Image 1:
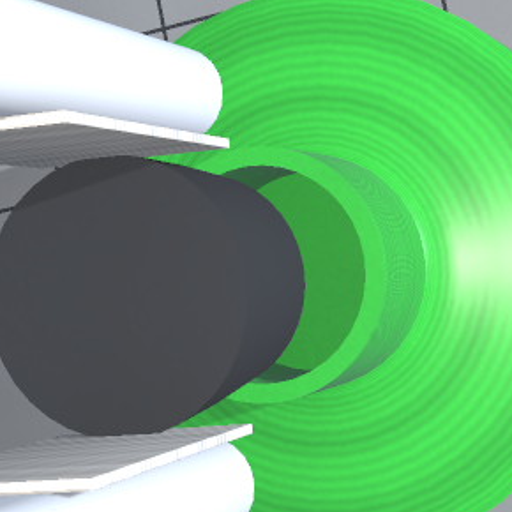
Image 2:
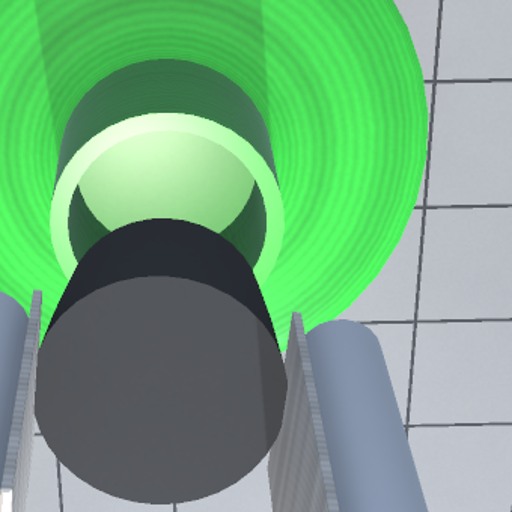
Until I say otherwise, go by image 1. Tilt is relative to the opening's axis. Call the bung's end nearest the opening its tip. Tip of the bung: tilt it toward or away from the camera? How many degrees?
Away, 3°
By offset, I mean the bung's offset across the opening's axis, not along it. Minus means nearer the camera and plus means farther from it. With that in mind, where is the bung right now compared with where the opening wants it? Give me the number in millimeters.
-1.0 mm
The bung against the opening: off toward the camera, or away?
toward the camera
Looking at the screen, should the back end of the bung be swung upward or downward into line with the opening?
upward
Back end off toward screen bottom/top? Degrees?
Toward screen bottom, 2°
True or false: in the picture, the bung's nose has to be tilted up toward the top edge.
False
